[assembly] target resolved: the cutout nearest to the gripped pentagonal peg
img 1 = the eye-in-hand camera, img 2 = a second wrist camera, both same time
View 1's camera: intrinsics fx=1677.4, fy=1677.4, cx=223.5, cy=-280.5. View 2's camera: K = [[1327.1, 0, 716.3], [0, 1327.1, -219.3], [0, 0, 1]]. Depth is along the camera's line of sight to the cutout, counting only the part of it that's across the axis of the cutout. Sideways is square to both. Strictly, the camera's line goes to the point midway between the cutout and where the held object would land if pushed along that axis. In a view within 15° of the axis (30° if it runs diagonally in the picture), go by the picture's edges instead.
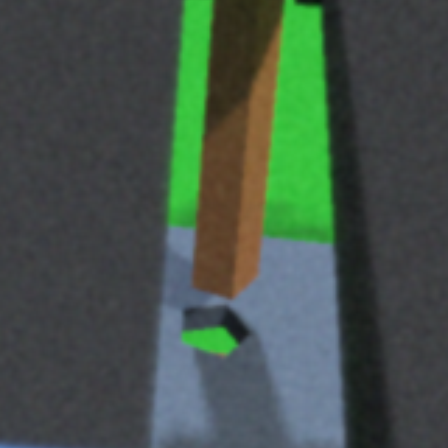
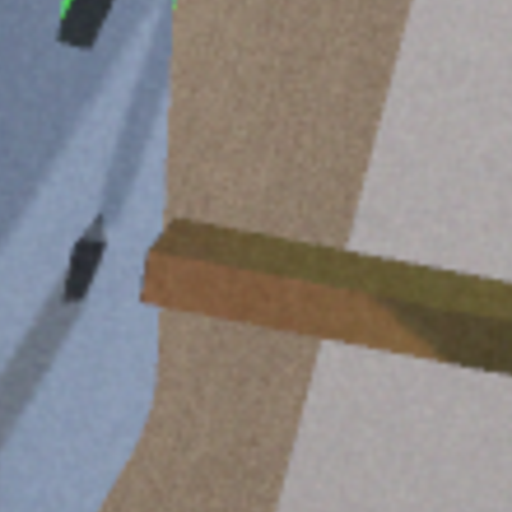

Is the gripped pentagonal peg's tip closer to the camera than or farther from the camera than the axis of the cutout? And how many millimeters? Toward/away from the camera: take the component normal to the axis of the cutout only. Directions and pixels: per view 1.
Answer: 1.6 mm farther
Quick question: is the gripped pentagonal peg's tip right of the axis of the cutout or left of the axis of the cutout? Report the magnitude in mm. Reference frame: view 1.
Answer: 0.1 mm right
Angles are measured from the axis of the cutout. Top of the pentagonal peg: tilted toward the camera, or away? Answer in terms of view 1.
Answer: Toward
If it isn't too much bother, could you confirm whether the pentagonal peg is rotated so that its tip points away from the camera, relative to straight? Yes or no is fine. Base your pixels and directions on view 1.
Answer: Yes
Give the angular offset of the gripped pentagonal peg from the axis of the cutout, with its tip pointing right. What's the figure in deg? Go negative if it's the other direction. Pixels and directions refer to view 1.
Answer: 2
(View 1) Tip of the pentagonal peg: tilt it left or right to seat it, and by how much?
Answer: Left by 2°
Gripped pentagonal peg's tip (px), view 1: (221, 275)
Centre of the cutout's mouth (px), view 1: (213, 327)
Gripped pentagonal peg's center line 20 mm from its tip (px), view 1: (234, 124)
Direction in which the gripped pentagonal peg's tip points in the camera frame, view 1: [-0.06, 0.89, 0.45]
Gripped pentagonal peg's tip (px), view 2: (159, 262)
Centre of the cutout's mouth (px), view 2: (86, 260)
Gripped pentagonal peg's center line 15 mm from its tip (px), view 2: (327, 295)
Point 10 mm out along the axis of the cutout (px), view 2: (202, 282)
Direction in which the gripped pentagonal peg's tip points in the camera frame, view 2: [-0.98, -0.16, 0.07]
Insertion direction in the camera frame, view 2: [-0.98, -0.18, 0.00]
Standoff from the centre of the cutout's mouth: 5.6 mm
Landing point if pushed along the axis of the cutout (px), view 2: (95, 250)
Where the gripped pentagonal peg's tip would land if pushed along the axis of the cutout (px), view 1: (215, 317)
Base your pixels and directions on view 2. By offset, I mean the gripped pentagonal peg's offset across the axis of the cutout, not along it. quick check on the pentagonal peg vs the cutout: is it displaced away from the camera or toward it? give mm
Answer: away from the camera, 1.2 mm
